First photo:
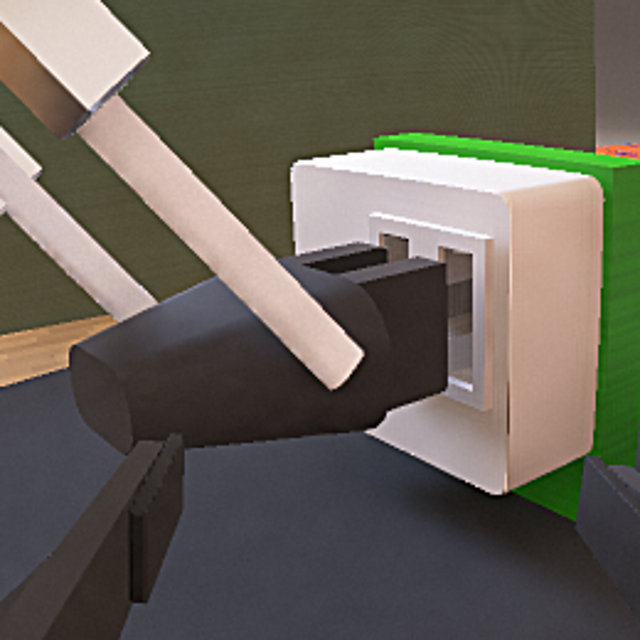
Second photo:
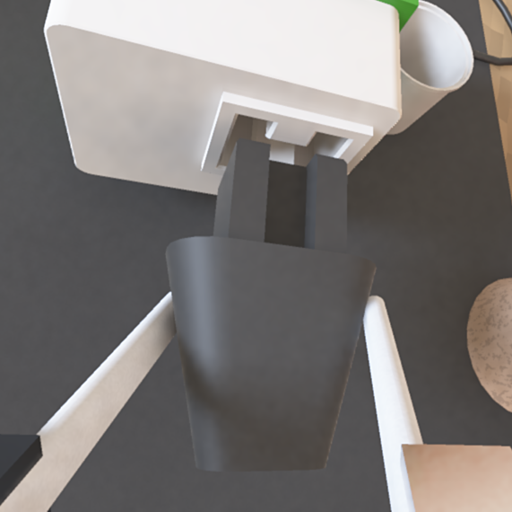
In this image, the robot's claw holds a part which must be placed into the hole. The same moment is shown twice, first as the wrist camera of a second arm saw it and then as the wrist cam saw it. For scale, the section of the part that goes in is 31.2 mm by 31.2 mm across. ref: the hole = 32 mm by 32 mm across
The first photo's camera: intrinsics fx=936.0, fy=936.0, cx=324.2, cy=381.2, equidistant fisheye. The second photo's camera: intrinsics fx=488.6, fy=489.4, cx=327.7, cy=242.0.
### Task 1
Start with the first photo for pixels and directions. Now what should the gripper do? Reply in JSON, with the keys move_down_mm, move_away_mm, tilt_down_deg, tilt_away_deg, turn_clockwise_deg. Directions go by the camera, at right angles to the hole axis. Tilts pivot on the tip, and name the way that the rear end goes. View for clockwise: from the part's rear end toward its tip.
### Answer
{"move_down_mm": 0.2, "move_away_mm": 0.0, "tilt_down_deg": 0, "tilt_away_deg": 0, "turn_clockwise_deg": 0}
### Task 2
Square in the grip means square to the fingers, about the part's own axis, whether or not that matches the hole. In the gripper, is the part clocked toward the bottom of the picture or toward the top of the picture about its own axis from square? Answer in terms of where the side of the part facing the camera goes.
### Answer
down
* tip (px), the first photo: (406, 312)
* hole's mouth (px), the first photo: (424, 308)
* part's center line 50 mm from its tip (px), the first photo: (228, 361)
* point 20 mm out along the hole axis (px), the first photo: (360, 326)
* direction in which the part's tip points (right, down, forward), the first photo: [0.81, -0.25, 0.53]
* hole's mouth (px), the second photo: (280, 155)
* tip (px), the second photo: (279, 172)
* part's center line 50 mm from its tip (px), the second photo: (269, 340)
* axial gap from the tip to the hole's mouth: 5.9 mm
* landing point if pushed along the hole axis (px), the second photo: (280, 154)
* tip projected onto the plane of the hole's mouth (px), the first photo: (424, 307)
